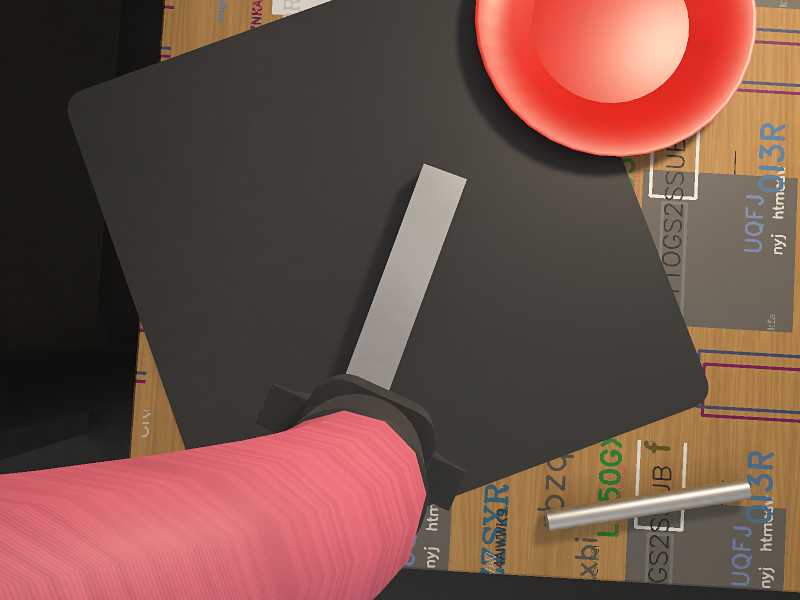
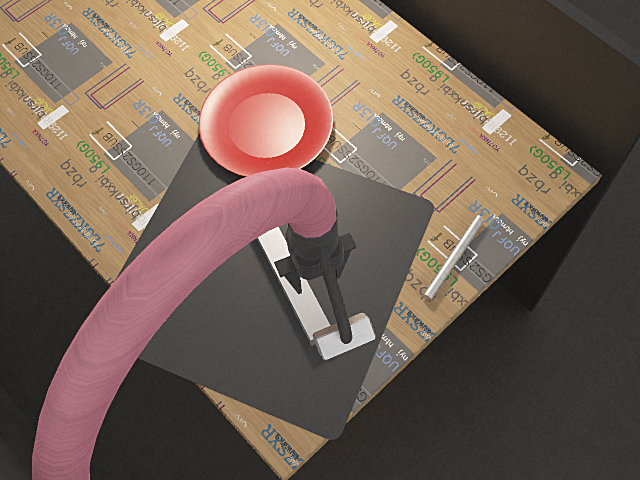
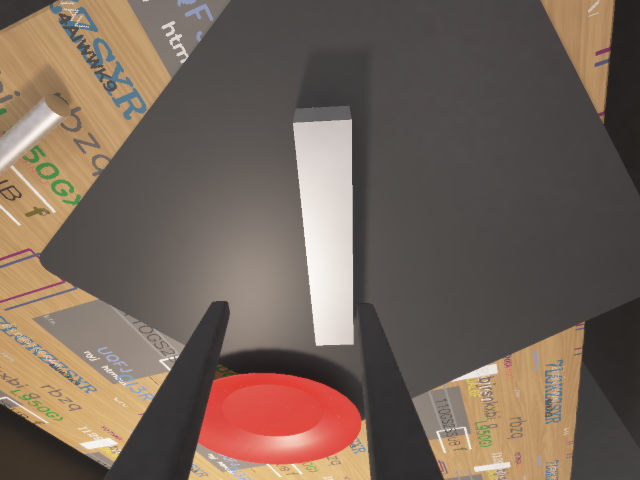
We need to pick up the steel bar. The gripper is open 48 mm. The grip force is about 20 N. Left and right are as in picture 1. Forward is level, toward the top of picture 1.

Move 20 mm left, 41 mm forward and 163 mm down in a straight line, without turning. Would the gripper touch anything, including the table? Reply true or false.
true
